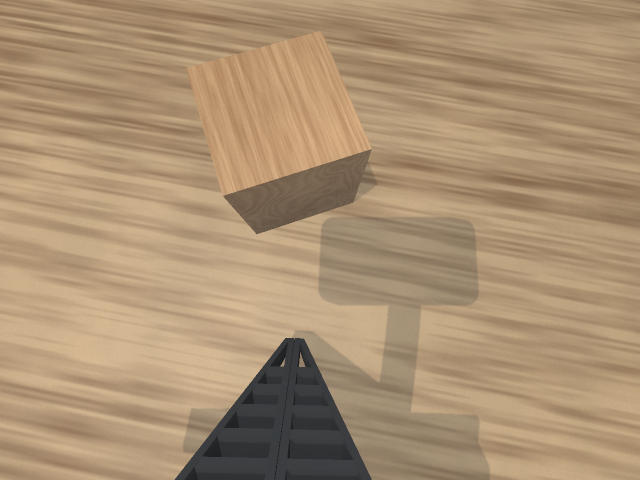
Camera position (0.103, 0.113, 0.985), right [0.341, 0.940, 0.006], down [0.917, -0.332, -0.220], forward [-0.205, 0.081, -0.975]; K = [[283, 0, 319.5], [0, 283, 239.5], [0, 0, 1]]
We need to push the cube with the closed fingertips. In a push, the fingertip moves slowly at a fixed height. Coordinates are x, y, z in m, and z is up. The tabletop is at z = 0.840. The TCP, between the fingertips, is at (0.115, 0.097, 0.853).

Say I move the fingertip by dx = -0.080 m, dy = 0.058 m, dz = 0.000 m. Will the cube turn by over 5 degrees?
Yes.

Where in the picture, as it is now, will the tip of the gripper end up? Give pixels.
(350, 149)

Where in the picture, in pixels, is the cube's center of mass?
(284, 147)

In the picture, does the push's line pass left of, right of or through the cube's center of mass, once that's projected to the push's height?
Right of it
